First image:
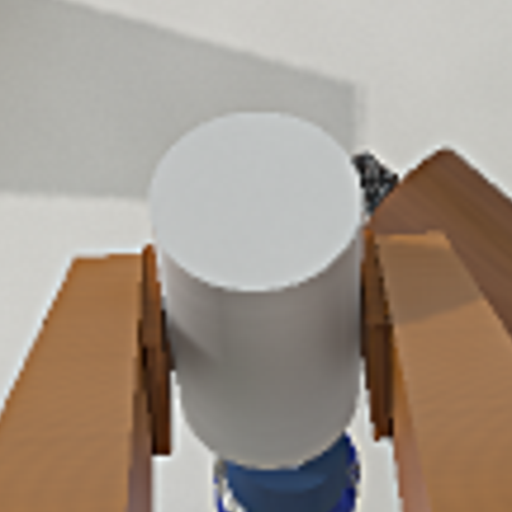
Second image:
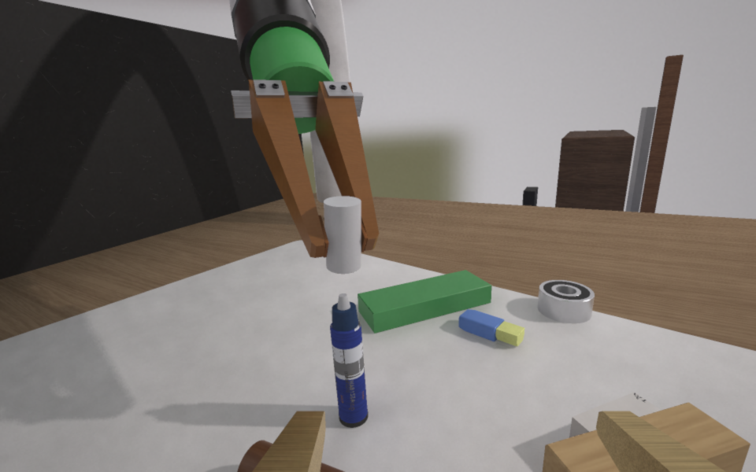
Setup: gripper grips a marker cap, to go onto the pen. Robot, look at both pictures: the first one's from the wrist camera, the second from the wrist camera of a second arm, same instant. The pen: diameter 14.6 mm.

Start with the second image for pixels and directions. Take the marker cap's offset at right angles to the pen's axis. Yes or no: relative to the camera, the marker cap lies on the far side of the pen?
Yes
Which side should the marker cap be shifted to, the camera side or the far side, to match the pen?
The camera side, 3.3 mm.
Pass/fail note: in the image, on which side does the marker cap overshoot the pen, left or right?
Right
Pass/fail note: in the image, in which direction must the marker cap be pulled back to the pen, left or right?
Left
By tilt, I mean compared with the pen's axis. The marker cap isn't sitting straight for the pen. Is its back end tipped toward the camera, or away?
Toward
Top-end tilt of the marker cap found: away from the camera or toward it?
The top end is tilted 5.3° toward the camera.
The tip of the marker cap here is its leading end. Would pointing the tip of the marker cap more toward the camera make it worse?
No
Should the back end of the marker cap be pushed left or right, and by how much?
Left, 3.3°
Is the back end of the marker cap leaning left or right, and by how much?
Right, 3.3°
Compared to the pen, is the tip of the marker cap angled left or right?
Left.
